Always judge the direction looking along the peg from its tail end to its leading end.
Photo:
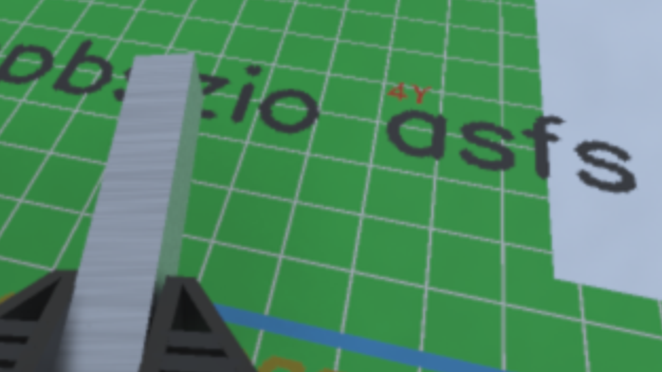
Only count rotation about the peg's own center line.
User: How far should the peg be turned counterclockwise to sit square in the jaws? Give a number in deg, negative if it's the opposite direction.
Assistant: -7
